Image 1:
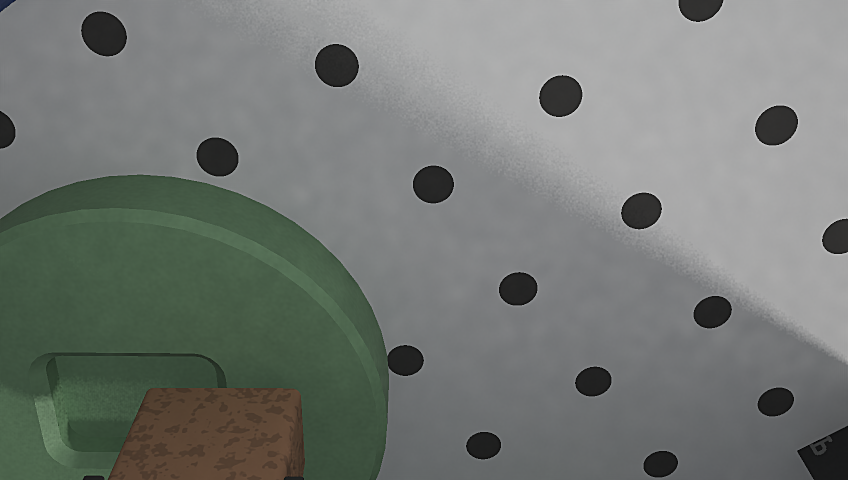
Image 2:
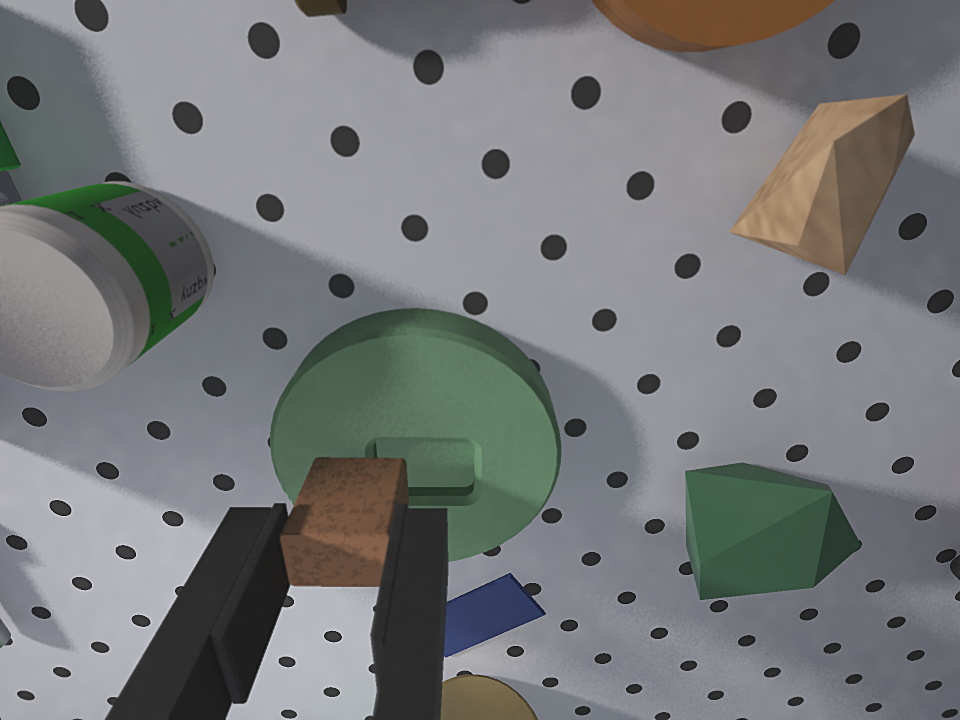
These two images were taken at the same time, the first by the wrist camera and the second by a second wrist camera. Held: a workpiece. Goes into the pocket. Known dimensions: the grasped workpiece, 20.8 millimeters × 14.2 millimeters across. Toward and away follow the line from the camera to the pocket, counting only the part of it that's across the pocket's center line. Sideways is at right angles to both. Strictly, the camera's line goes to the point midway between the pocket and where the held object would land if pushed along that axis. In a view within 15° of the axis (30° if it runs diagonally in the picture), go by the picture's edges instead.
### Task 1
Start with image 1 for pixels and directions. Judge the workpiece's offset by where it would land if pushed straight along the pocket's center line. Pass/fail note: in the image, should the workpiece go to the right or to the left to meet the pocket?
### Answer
To the left

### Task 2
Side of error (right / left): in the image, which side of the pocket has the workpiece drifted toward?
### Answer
Right
